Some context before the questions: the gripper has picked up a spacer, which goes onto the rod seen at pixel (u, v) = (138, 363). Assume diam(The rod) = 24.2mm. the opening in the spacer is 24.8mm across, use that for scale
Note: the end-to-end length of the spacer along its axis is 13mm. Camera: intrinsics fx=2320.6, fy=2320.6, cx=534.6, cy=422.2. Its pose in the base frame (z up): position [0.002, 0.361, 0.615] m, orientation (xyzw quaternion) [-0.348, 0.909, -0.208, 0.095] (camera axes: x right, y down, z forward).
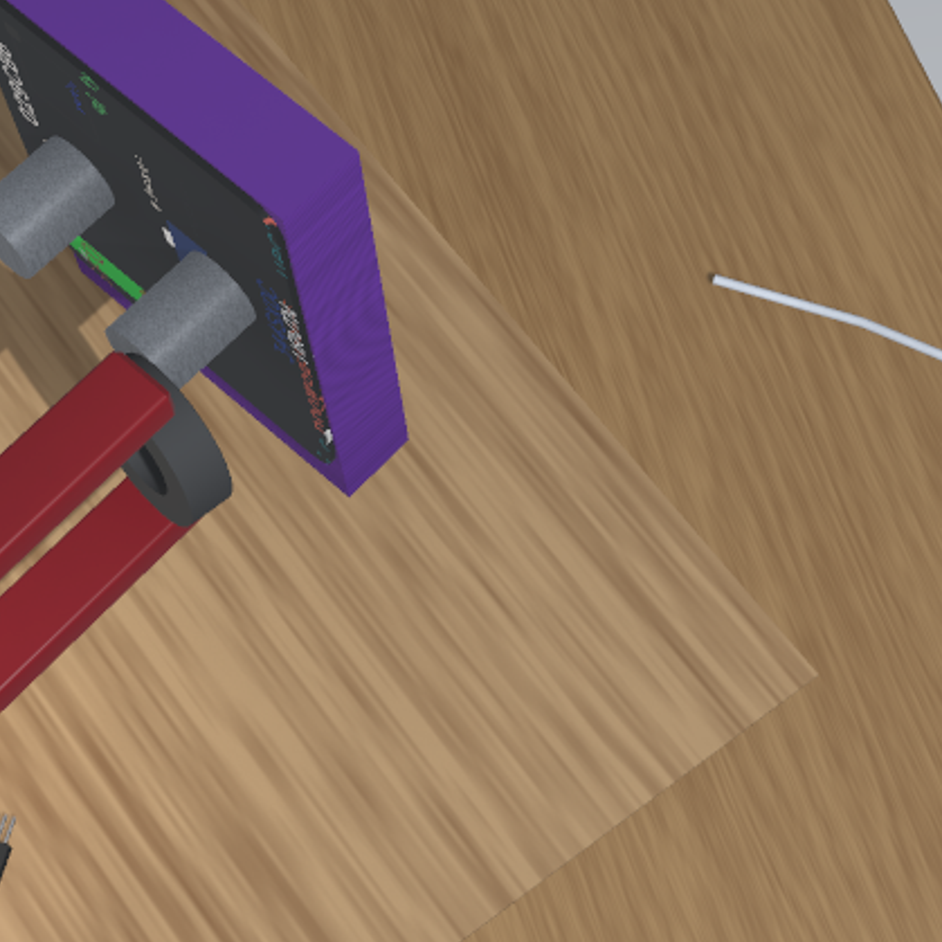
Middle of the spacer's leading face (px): (178, 425)
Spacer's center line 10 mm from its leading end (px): (146, 447)
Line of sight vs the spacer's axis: 75°
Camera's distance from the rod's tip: 60.5 cm
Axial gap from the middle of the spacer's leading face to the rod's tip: 5.8 mm
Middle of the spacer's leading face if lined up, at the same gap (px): (121, 378)
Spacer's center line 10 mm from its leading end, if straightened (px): (149, 452)
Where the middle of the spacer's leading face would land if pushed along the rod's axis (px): (194, 410)
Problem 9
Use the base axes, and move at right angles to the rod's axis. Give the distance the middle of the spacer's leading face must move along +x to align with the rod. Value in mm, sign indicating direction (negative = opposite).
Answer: 21.2
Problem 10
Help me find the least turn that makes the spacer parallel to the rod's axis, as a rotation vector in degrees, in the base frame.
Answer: [-6, 0, 6]
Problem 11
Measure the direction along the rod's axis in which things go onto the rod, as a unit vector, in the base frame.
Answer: [0.00, -1.00, 0.00]
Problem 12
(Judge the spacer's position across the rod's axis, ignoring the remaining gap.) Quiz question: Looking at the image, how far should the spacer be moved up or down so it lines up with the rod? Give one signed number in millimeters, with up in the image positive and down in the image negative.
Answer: +18.4 mm
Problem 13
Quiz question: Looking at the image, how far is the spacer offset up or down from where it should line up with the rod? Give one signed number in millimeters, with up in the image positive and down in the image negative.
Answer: -18.4 mm
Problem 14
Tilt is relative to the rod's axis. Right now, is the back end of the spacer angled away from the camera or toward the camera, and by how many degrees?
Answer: Toward the camera, 3 degrees
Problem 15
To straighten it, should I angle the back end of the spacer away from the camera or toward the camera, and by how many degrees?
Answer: Away from the camera, 3 degrees
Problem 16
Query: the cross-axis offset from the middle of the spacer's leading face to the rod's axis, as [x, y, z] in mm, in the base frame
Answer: [21.2, 0.0, -1.3]
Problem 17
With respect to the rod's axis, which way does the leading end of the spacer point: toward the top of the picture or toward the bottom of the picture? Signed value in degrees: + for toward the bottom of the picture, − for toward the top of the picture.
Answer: 8
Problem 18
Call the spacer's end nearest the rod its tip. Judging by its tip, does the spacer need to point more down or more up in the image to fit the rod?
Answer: up
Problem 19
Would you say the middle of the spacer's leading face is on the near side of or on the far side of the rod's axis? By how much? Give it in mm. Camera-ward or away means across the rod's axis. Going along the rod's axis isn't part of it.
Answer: Can't tell exactly from this view: somewhere between 17.0 mm to the near side and 5.0 mm to the near side. I'd look again from closer, or from another side.
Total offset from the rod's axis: 21.3 mm
